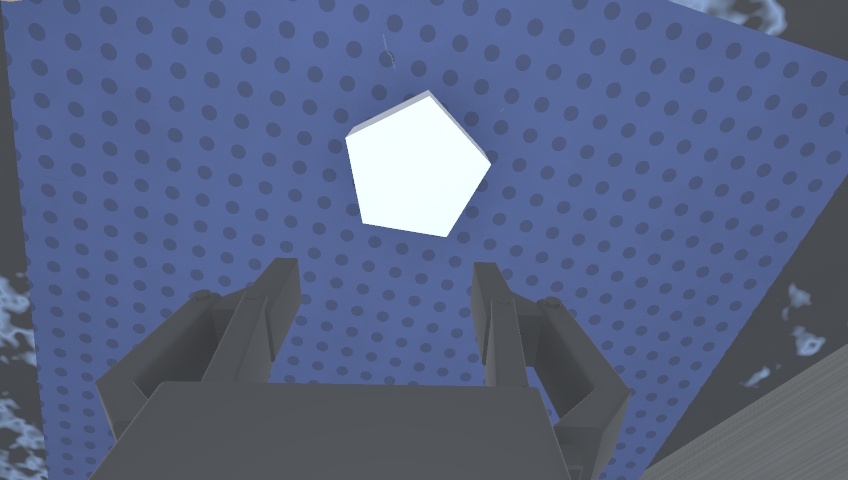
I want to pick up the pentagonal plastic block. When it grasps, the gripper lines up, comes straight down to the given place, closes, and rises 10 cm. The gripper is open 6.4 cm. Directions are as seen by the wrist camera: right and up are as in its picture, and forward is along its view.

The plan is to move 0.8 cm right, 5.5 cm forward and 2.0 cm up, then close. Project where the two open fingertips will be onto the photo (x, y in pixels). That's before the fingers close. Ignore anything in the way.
[347, 229] and [476, 232]

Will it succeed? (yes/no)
no
